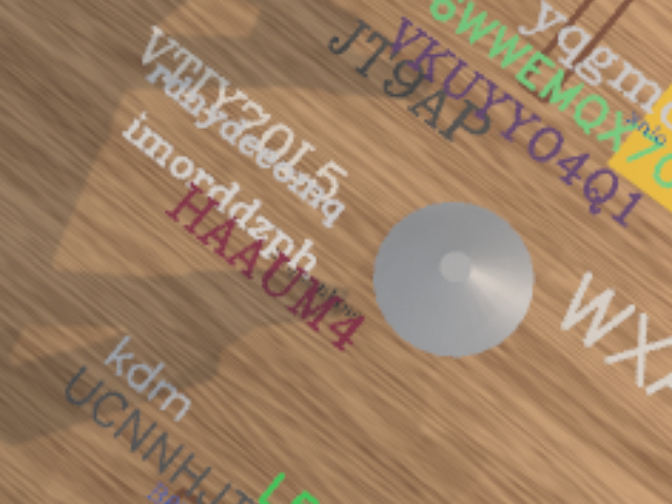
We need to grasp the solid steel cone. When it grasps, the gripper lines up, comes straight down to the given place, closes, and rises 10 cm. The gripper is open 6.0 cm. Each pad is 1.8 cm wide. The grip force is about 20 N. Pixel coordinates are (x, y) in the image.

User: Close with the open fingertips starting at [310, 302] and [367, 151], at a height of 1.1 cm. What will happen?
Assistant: The fingers miss it, and close on air.
